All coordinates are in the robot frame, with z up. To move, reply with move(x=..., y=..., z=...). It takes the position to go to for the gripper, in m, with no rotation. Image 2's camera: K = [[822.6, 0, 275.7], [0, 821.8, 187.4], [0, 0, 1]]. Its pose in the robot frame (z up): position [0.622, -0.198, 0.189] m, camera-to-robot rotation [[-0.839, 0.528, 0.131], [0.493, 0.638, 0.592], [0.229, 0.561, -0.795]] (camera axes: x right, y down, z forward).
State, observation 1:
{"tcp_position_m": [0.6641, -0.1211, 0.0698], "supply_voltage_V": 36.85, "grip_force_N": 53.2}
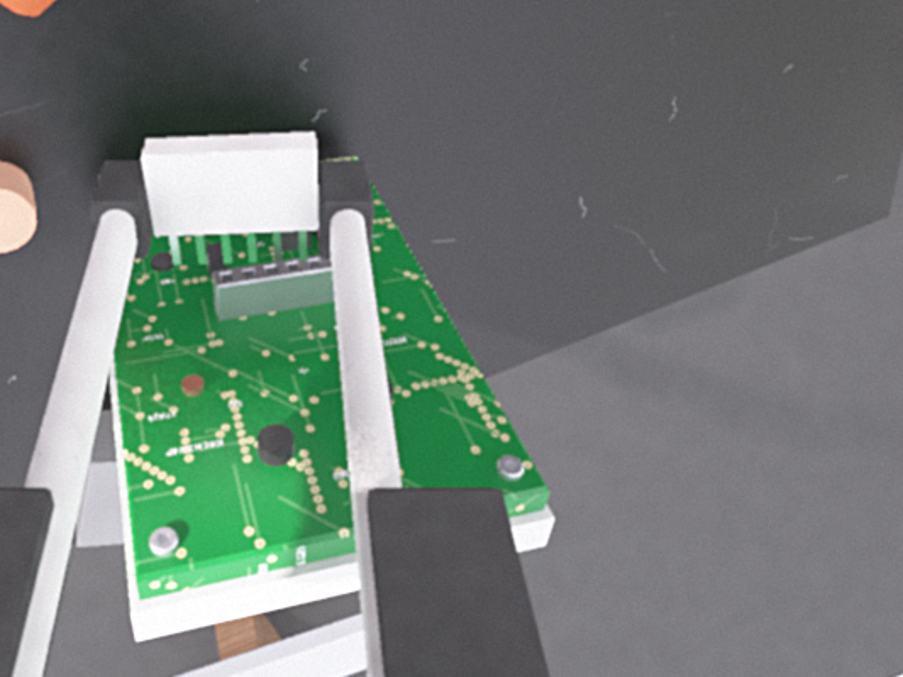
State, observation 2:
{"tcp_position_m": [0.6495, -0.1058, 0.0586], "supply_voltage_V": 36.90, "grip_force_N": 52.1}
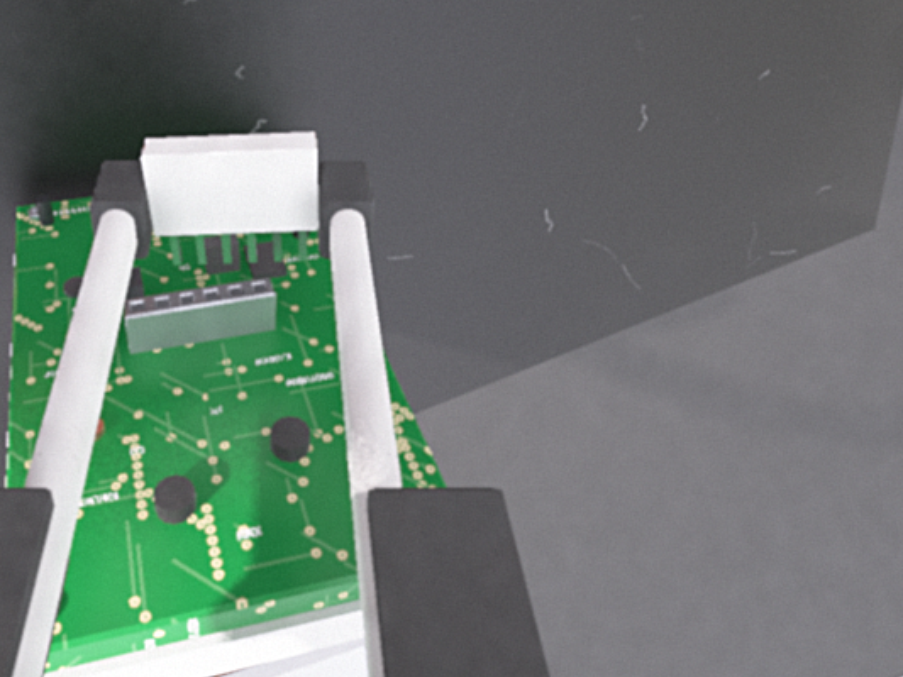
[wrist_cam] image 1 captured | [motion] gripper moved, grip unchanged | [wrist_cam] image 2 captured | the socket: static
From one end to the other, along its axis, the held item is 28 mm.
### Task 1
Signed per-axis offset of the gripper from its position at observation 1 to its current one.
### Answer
[-0.0146, 0.0153, -0.0112]
